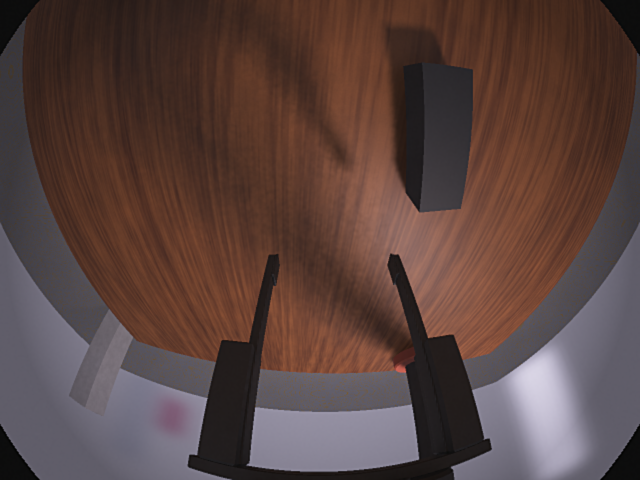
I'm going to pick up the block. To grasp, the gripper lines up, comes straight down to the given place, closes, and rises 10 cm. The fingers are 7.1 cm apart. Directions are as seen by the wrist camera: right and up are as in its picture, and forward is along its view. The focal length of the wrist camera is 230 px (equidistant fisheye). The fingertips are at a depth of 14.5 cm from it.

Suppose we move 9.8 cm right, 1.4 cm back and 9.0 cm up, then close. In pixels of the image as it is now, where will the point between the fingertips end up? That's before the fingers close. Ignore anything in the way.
[466, 133]

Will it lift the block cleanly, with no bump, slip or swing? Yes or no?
No

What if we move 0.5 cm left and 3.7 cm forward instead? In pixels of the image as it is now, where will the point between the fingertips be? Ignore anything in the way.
[325, 255]

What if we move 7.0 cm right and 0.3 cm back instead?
[437, 258]

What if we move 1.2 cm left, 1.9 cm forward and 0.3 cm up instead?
[315, 252]

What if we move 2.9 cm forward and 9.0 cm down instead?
[331, 361]
